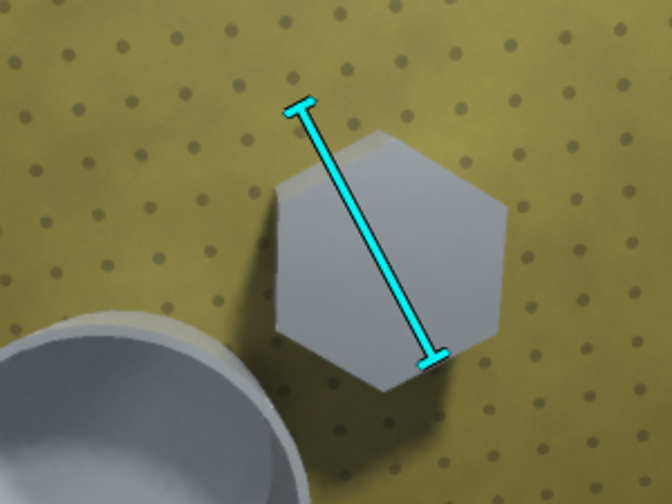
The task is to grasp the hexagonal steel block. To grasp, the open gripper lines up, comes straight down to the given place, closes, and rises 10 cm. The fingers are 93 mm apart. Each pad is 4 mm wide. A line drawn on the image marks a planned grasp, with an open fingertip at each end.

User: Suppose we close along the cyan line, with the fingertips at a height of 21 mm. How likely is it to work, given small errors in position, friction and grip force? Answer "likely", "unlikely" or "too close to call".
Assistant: likely
